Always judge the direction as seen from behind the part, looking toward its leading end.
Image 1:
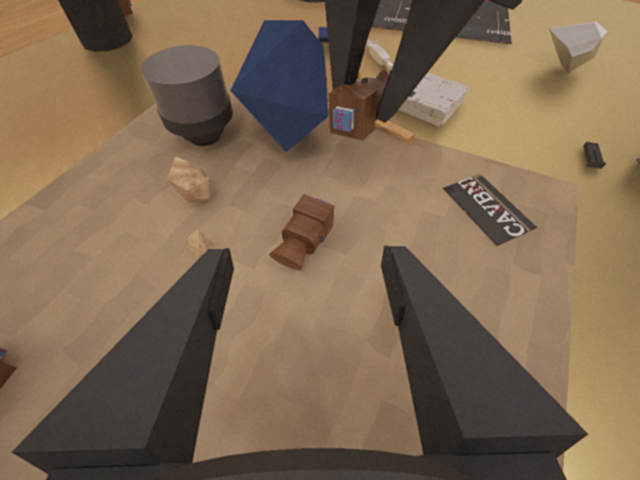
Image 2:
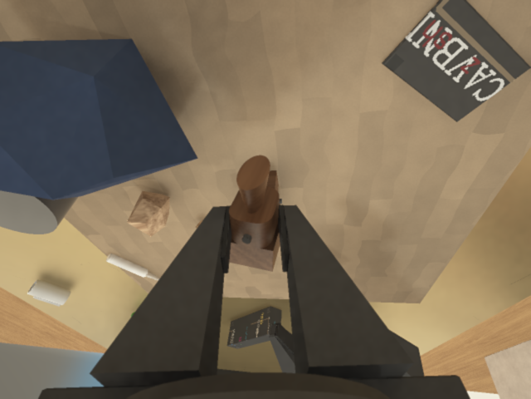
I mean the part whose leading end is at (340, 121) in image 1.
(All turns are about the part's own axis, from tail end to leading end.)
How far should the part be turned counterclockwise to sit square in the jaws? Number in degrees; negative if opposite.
16
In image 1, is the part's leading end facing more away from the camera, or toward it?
Toward
